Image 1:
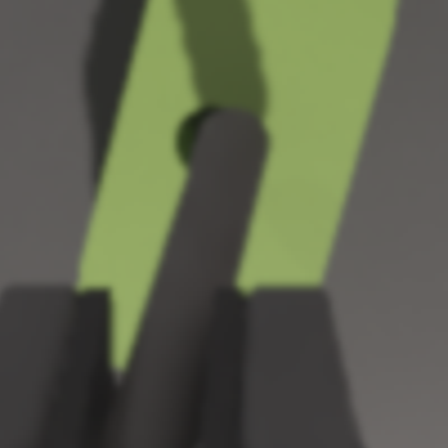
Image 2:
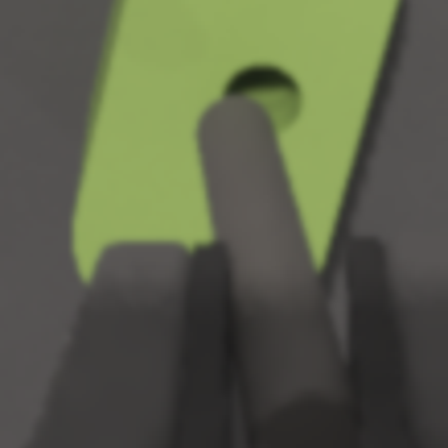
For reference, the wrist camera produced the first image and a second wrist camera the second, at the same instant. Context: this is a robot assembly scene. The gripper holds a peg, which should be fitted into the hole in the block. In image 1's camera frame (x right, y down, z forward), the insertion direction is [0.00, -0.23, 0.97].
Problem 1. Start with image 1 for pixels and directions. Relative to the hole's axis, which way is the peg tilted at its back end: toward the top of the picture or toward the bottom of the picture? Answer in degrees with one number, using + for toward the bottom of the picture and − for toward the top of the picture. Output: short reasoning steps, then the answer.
Tip at (235, 140)
50 mm back along its center line: (160, 404)
If it were straight, that would be at (212, 266)
The difference has a component of 142.7 px toward the bottom of the picture
At about 14.51 px/mm, that's 142.7 / 14.51 = 9.8 mm
Its back end leans asin(9.8 / 50) = 11° that way, so its tip points toward the top of the picture
=> +11

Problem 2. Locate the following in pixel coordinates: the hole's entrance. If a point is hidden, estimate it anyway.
(211, 142)

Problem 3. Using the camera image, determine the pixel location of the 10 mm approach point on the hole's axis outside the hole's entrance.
(206, 162)

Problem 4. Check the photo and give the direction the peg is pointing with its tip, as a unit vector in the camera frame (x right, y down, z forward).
[0.07, -0.42, 0.91]

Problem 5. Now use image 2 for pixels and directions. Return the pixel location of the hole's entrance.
(261, 101)

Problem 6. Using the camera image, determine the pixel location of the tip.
(234, 132)

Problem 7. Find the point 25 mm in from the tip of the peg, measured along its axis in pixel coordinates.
(257, 228)

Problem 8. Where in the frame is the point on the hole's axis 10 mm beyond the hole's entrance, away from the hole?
(262, 158)

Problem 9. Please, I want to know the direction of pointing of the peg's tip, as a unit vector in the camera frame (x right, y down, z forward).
[-0.04, -0.20, 0.98]

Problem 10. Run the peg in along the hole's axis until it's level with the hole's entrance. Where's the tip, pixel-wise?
(235, 110)

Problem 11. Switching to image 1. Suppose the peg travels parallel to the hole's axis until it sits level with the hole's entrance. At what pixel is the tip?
(236, 133)

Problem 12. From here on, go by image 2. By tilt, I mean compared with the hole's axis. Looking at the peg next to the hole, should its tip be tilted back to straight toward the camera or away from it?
Its tip should be tilted back toward the camera.

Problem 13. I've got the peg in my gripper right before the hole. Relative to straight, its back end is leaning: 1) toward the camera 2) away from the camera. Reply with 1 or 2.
1

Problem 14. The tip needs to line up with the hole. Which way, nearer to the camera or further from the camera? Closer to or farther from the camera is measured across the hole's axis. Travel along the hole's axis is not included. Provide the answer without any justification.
nearer

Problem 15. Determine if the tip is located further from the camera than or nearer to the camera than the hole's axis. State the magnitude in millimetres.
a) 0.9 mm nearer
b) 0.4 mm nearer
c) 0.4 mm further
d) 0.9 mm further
d

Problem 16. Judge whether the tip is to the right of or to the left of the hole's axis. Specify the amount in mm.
left, 2.2 mm

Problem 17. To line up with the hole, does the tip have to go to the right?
yes
